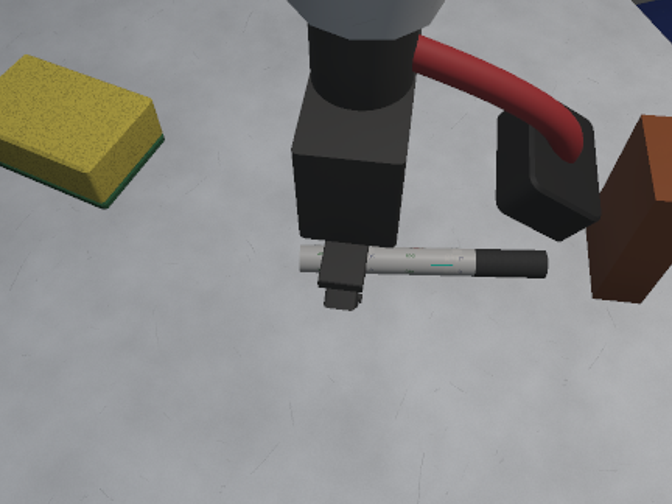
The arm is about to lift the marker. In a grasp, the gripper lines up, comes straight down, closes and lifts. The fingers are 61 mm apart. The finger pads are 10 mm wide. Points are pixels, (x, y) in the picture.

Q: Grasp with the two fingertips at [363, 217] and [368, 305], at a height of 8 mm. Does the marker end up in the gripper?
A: Yes.
